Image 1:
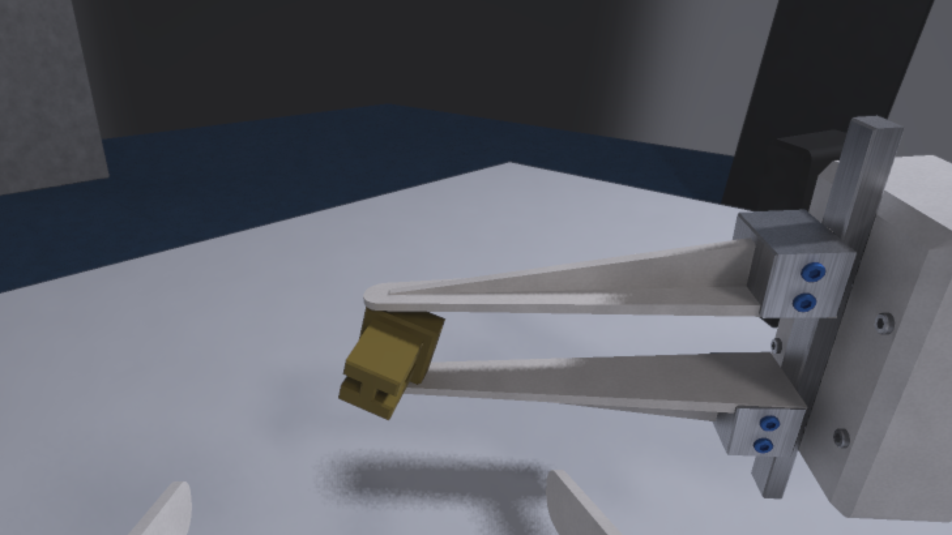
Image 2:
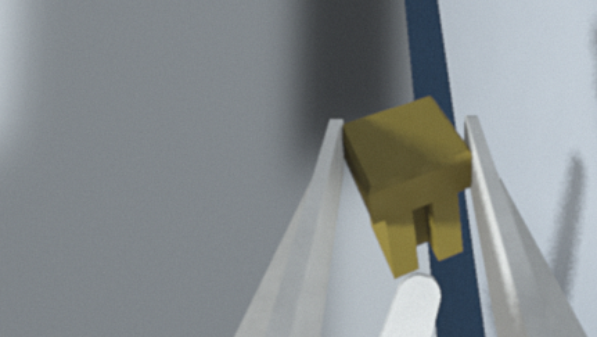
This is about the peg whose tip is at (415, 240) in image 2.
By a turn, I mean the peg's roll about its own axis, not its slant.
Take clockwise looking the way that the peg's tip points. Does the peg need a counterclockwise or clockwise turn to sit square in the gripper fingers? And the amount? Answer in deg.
20° clockwise
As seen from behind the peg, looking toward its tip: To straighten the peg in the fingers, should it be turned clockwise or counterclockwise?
Clockwise
